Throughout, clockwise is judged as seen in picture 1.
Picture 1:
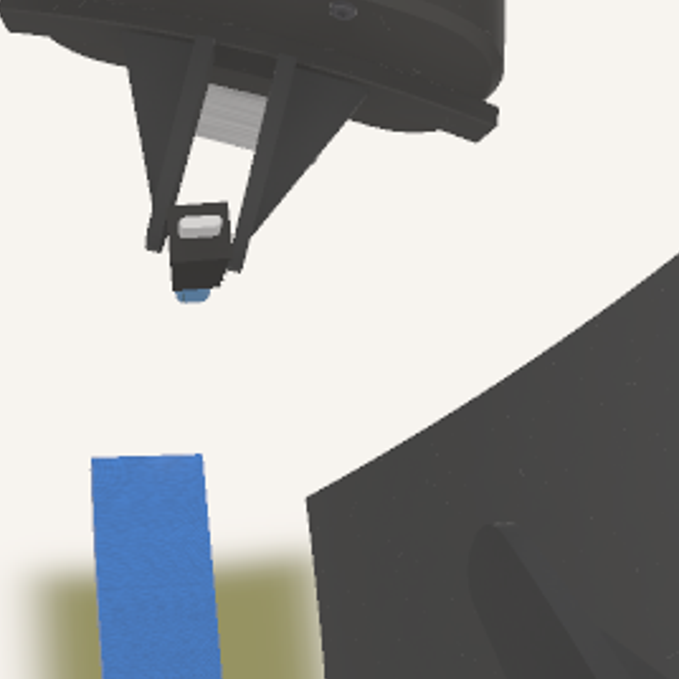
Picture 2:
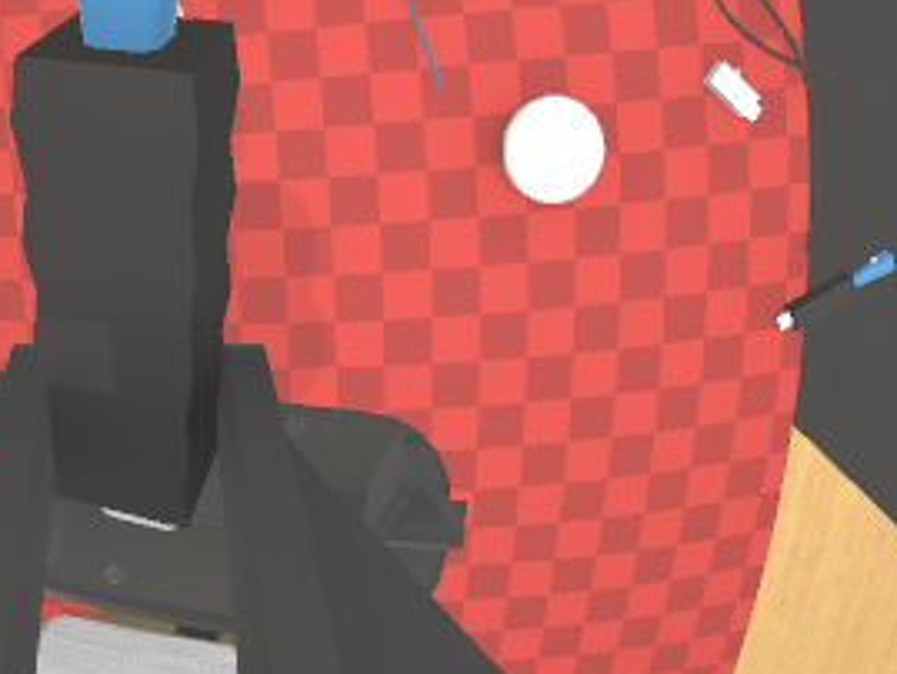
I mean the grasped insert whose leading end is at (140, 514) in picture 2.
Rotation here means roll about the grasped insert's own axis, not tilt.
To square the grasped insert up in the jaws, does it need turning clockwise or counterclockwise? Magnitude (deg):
Clockwise, 19°
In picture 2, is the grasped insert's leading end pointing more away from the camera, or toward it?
Away
